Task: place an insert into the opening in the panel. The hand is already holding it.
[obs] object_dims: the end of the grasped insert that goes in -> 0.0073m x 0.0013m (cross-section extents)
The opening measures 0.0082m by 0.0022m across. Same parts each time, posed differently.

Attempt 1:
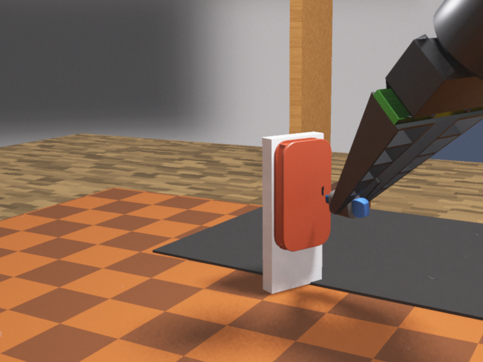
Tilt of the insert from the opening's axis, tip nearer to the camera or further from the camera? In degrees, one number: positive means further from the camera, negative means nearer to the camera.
-2

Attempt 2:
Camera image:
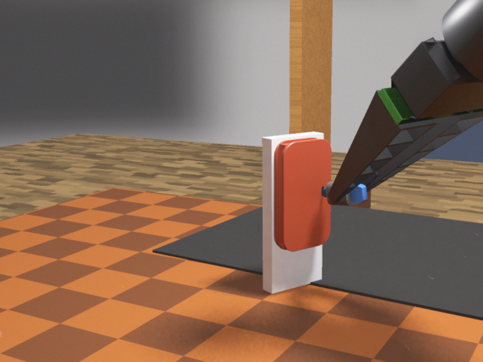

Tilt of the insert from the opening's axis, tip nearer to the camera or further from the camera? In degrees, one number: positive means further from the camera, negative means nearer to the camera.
-2

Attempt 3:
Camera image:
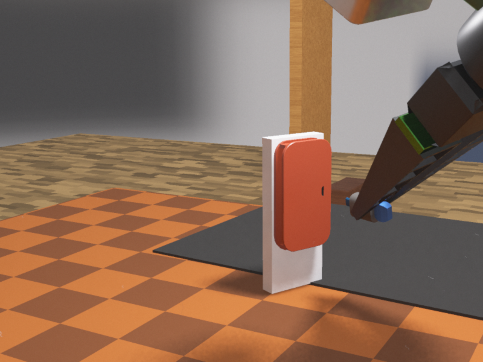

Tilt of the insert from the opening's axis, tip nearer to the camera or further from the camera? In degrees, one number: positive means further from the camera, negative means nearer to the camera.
-3

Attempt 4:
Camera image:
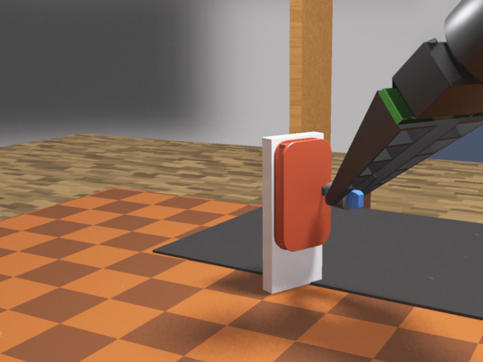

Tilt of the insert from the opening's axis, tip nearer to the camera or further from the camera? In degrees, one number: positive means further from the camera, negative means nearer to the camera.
0

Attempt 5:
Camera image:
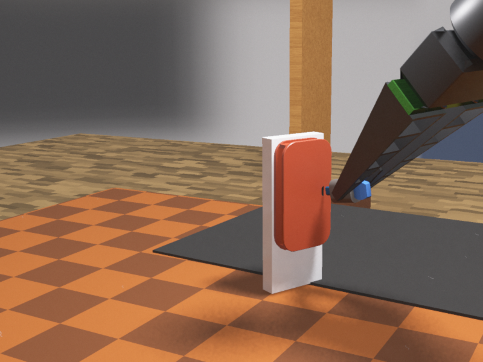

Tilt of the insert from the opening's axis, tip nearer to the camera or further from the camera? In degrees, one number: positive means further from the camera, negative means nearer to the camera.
-3

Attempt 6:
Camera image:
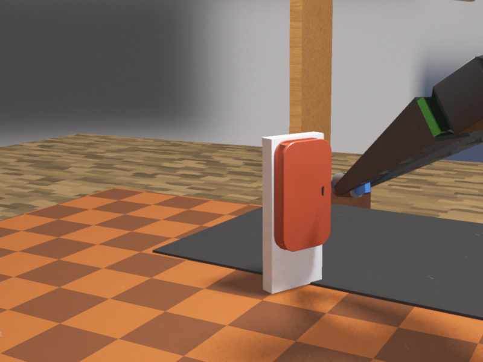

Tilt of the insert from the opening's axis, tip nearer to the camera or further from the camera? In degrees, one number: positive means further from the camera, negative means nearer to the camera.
7

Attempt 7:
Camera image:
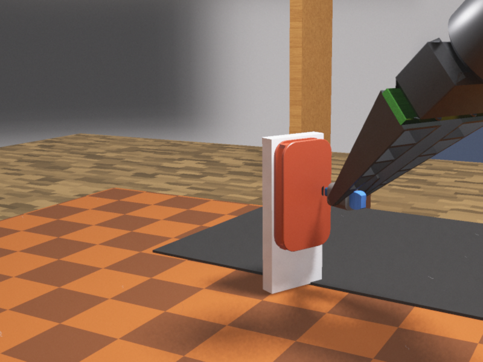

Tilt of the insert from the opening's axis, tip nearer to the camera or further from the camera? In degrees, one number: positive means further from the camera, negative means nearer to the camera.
0

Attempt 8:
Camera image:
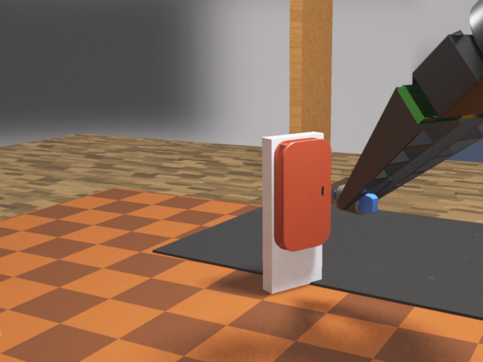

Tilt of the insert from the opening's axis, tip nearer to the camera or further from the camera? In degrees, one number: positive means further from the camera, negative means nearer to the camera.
0
